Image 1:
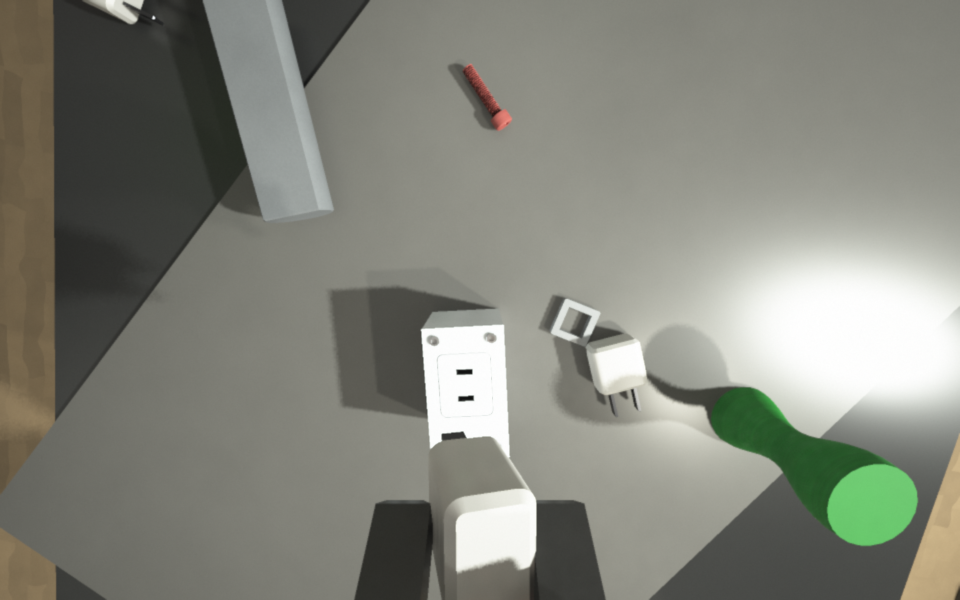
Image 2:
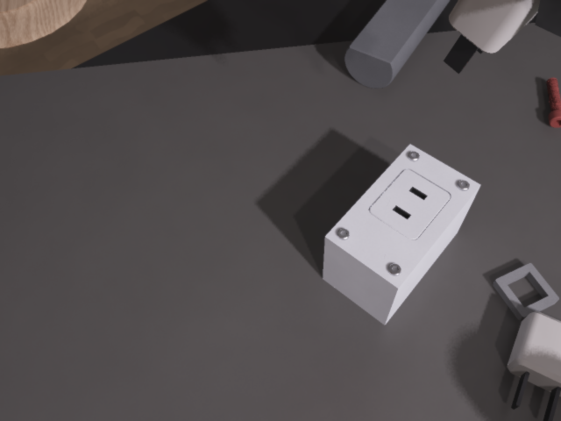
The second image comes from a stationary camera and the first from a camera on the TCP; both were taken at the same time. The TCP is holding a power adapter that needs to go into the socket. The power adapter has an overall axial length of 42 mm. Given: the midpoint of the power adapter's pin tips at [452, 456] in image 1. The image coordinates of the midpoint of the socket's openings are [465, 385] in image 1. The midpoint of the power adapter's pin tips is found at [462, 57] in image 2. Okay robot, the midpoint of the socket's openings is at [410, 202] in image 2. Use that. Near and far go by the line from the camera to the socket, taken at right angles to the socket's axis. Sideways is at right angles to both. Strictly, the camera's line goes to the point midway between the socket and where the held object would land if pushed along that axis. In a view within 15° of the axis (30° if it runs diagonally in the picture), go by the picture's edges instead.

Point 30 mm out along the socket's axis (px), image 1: [462, 413]
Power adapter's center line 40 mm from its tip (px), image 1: [491, 561]
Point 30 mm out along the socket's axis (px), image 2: [423, 160]
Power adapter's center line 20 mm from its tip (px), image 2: [496, 9]
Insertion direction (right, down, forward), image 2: [0.05, 0.53, 0.85]
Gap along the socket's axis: 75.3 mm
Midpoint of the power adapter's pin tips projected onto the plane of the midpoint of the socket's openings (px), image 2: [419, 190]
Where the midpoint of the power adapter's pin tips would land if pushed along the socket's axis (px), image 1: [463, 368]
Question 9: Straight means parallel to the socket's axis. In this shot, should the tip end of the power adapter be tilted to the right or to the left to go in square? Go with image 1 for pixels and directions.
It should be tilted to the right.
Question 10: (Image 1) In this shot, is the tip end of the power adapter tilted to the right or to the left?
It's tilted to the left.
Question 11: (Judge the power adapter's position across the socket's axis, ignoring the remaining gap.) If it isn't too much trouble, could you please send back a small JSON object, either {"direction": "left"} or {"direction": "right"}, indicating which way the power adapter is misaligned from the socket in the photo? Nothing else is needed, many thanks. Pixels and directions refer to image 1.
{"direction": "left"}
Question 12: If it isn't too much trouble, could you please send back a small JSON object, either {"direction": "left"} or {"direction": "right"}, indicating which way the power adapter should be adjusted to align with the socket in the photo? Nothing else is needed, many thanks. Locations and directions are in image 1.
{"direction": "right"}
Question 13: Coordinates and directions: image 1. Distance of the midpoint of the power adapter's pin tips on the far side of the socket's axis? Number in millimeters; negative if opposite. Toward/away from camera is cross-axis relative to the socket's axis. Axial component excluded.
-7.8
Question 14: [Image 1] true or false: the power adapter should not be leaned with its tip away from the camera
true
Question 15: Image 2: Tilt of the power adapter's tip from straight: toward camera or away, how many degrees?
Away, 3°
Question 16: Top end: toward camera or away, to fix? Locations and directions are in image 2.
away
